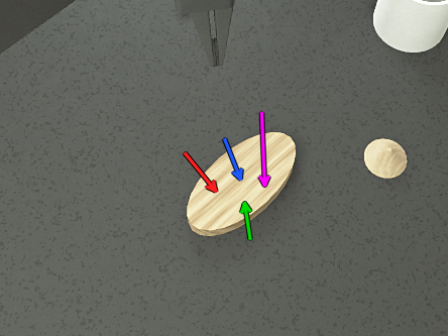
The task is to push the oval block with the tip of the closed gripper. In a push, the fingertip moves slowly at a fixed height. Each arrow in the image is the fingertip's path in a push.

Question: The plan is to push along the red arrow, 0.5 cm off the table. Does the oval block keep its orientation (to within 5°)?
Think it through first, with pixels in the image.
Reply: The push goes from (185, 153) to (215, 190).
In the image, it goes mostly down.
The center of mass is at (242, 182).
The push's line passes left of the center of mass.
Pushing down, left of the center of mass, turns it counterclockwise.
Answer: No.
